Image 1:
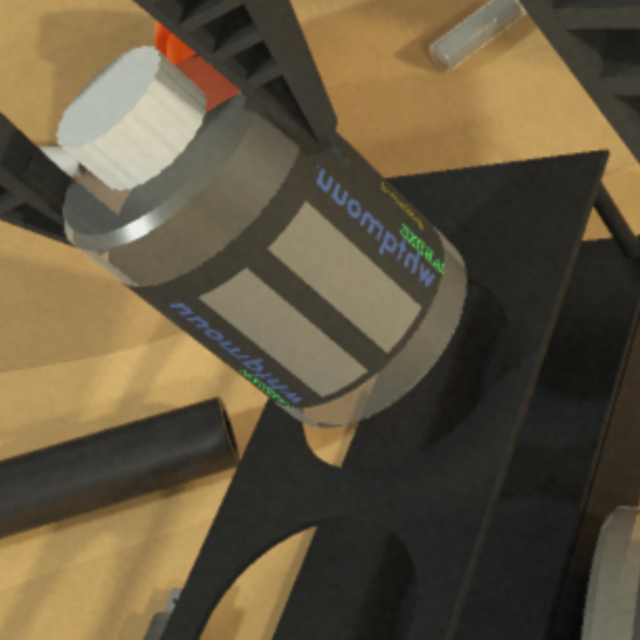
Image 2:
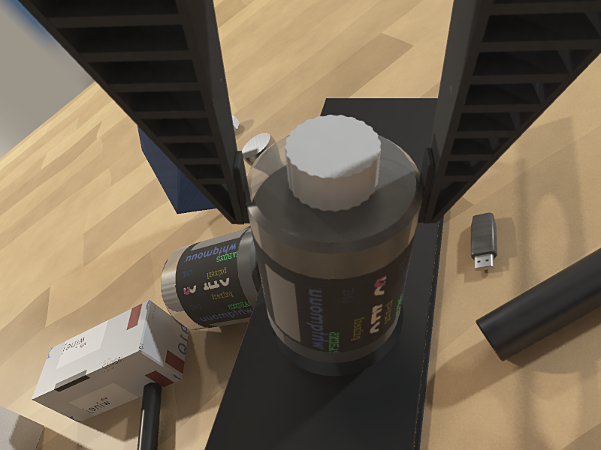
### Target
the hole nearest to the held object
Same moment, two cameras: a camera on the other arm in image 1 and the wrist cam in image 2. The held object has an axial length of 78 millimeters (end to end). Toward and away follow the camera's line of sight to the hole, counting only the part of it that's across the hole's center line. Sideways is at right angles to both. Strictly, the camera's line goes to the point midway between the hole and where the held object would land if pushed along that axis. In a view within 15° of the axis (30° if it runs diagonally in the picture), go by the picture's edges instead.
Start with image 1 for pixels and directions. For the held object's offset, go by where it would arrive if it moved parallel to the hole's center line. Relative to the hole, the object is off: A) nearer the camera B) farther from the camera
B

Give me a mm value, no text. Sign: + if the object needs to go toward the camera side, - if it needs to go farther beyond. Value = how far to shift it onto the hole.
2

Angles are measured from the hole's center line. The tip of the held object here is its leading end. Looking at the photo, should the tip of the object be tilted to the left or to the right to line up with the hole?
To the left.

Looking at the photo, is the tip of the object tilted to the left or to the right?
To the right.

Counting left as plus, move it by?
1 mm
